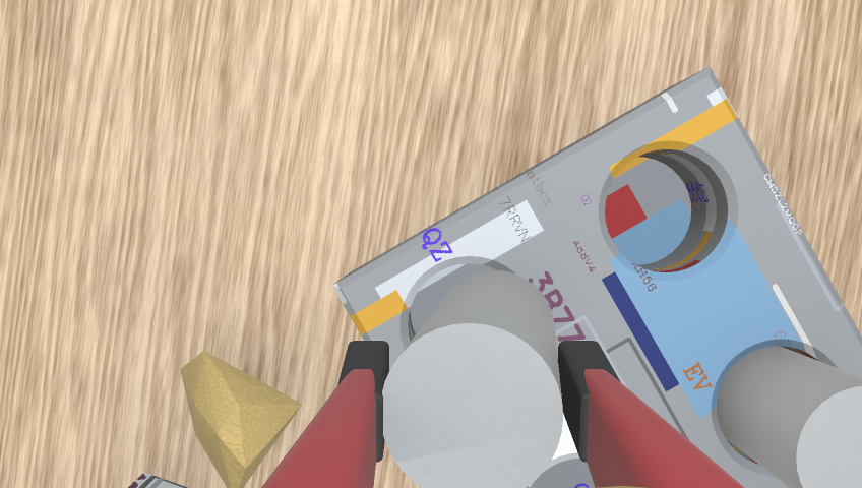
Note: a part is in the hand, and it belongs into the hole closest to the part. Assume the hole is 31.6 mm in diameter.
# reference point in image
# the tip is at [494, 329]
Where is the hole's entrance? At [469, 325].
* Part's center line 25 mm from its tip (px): [489, 347]
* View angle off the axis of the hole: 7°
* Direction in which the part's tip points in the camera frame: [0.12, -0.08, 0.99]
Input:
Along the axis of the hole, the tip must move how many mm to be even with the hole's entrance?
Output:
Unclear when looking along the axis: roughly 0 to 12 mm. A side view would settle it.
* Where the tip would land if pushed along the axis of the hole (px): [492, 326]
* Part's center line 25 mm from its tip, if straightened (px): [502, 343]
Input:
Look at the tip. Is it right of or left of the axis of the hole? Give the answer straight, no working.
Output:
Right
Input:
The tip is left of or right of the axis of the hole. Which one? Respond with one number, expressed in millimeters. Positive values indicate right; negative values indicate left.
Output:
+5.9
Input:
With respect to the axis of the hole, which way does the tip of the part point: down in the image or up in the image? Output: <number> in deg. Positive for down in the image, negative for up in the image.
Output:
-2
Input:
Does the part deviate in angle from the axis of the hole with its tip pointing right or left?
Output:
Right
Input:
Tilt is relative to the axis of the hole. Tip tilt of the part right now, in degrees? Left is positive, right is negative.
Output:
-7°
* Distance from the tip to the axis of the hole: 5.9 mm
